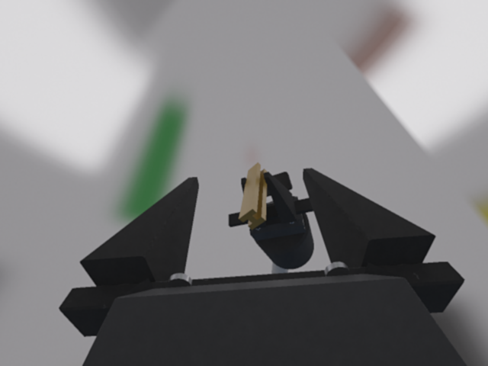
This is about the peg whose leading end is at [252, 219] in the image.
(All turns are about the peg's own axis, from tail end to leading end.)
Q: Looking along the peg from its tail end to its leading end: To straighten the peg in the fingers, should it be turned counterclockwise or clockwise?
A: counterclockwise
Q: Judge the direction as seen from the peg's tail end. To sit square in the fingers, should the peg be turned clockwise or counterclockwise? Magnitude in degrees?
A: 26.5° counterclockwise
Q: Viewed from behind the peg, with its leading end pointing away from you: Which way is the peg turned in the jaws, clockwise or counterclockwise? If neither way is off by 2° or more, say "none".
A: clockwise
